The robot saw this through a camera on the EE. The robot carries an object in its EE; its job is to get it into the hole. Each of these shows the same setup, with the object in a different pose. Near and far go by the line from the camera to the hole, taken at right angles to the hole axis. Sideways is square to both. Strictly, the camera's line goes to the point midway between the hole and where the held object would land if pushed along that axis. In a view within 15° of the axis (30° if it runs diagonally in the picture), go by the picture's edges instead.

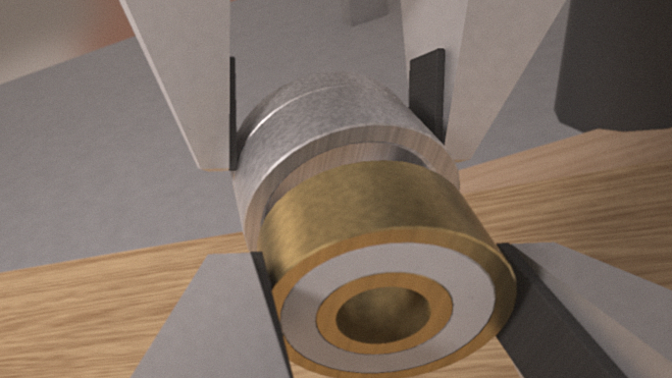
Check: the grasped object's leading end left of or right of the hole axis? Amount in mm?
0.7 mm left

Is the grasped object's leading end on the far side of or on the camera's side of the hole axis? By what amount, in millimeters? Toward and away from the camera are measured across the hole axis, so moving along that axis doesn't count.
10.3 mm to the camera's side

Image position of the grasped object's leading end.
[358, 245]

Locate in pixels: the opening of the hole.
[348, 218]

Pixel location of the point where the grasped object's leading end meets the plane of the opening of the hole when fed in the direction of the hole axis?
[331, 191]

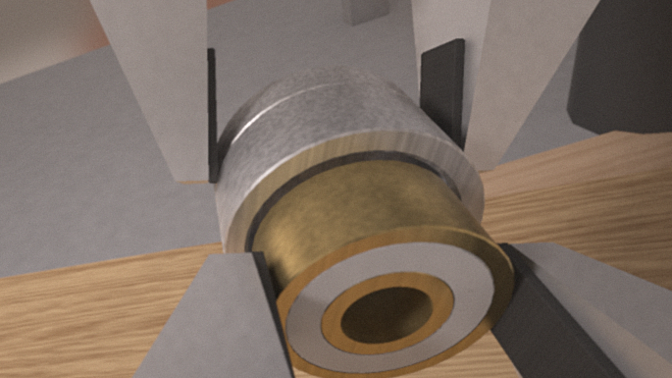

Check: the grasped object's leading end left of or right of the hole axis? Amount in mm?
0.1 mm right

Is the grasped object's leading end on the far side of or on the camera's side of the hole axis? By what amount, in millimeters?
0.2 mm to the camera's side

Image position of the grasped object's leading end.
[352, 245]

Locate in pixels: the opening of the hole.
[350, 241]

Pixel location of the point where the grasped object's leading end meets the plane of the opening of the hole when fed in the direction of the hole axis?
[350, 241]

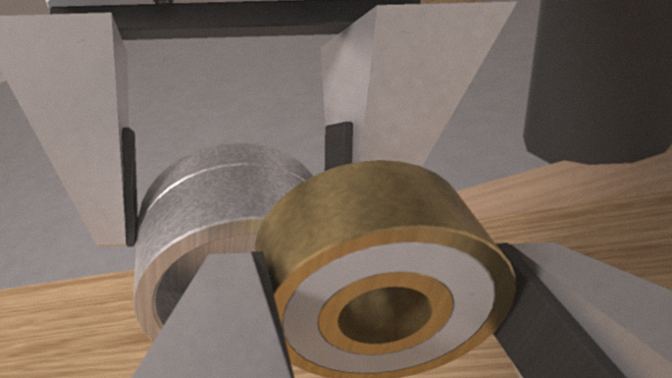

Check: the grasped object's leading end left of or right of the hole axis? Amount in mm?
26.1 mm right

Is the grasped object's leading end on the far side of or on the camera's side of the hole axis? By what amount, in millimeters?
10.7 mm to the camera's side

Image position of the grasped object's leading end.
[355, 245]

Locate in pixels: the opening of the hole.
[245, 304]

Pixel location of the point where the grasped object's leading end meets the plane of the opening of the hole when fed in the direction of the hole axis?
[353, 241]

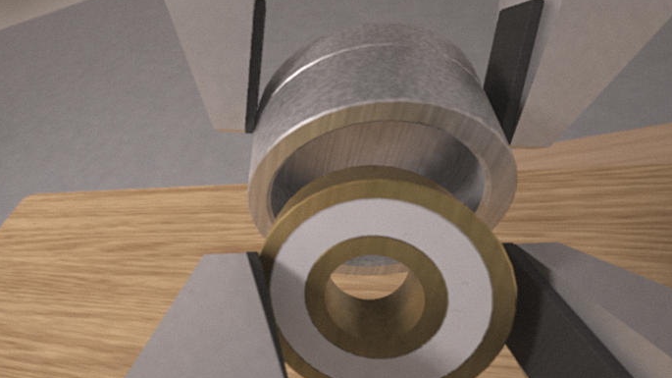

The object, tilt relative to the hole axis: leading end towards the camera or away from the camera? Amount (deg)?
34° away

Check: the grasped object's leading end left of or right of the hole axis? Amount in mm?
1.9 mm left

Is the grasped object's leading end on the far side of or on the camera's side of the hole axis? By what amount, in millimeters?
5.1 mm to the far side

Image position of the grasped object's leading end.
[366, 263]

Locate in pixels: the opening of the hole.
[369, 204]

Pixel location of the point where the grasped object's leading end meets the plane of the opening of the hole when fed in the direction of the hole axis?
[362, 221]
